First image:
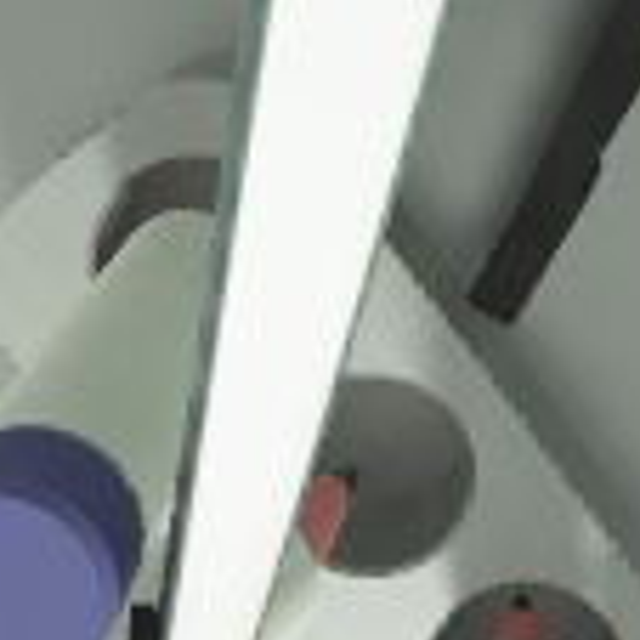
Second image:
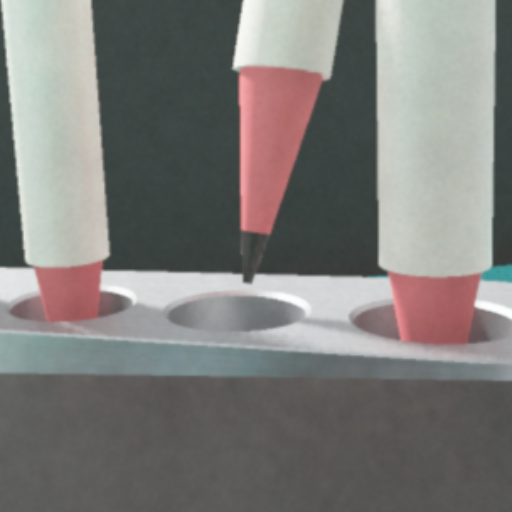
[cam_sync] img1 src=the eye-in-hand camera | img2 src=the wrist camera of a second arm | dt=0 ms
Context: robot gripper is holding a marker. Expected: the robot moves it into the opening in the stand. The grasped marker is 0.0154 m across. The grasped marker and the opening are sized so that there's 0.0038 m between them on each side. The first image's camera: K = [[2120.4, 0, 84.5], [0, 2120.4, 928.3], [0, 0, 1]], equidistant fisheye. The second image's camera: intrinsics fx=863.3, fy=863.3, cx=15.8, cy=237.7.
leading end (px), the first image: [353, 473]
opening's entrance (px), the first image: [367, 476]
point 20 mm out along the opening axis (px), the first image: [358, 533]
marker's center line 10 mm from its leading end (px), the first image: [324, 499]
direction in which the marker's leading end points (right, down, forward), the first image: [0.41, -0.46, 0.79]
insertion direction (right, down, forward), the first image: [0.17, -0.49, 0.85]
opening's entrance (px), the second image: [235, 309]
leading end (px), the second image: [247, 283]
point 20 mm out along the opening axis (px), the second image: [230, 193]
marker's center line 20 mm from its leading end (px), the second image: [266, 165]
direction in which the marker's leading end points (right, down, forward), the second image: [-0.13, 0.99, 0.09]
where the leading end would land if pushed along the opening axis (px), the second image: [248, 310]
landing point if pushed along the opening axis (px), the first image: [355, 460]

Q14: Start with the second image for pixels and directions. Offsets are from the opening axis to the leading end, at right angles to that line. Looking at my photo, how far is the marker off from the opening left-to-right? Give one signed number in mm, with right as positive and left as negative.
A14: +2.2 mm

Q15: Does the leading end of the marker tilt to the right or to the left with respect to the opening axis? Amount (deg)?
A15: 11 degrees left

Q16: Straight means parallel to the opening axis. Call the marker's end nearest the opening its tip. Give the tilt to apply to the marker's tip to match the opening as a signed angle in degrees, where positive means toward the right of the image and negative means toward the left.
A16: +11°

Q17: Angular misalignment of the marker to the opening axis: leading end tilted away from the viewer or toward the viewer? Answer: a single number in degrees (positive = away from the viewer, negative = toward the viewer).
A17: -9

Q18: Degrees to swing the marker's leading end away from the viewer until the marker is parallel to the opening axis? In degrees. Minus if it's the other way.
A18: 9

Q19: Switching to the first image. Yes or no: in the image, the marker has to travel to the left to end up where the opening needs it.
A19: No

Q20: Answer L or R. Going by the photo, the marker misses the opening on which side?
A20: L
